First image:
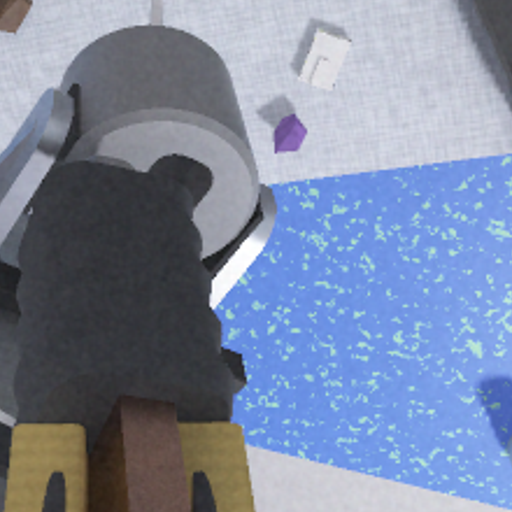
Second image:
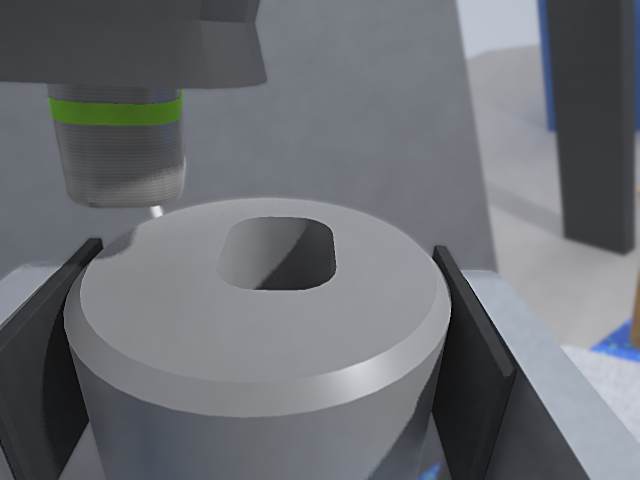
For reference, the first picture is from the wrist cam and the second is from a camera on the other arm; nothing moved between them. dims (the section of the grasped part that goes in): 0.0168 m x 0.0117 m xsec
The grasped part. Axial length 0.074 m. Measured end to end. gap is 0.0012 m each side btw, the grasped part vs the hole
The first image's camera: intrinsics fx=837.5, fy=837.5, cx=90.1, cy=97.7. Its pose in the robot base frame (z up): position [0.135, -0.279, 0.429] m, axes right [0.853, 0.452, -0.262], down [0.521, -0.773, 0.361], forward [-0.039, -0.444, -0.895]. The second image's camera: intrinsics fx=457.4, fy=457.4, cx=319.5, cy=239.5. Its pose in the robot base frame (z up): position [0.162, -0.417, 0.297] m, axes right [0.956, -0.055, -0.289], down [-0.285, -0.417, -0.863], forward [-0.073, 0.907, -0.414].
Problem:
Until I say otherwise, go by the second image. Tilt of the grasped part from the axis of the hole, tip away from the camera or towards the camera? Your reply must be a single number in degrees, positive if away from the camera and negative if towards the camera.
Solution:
0
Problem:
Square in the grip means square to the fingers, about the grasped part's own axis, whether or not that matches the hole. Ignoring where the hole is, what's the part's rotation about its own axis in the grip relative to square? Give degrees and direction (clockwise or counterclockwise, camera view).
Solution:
19° clockwise
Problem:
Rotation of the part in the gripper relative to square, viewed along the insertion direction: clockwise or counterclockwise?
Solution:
Clockwise
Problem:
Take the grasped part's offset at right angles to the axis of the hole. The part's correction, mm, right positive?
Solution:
16 mm
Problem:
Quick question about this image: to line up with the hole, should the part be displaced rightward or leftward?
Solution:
It should be displaced rightward.
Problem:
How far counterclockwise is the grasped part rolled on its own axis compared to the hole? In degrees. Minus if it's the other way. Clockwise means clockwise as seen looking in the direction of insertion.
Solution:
12
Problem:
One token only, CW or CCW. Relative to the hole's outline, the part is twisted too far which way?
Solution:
CCW
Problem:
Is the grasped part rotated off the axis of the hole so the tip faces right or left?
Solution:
left
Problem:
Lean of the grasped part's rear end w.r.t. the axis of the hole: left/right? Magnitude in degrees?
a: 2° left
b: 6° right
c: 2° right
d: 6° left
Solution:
c
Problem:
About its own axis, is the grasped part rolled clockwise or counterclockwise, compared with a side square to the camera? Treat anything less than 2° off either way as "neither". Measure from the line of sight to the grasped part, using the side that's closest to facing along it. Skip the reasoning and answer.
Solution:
clockwise
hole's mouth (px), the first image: (170, 191)
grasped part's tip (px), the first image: (100, 188)
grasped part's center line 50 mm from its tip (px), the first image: (119, 406)
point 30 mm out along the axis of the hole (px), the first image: (184, 297)
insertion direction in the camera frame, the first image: [-0.01, -0.54, 0.84]
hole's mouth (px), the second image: (279, 248)
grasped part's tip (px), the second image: (133, 181)
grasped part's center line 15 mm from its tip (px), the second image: (117, 40)
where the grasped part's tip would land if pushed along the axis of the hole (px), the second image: (143, 246)
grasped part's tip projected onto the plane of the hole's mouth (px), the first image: (99, 162)
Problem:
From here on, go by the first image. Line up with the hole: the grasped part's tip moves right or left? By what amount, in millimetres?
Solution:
right, 14 mm
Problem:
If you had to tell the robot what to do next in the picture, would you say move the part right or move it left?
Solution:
I'd say move it right.
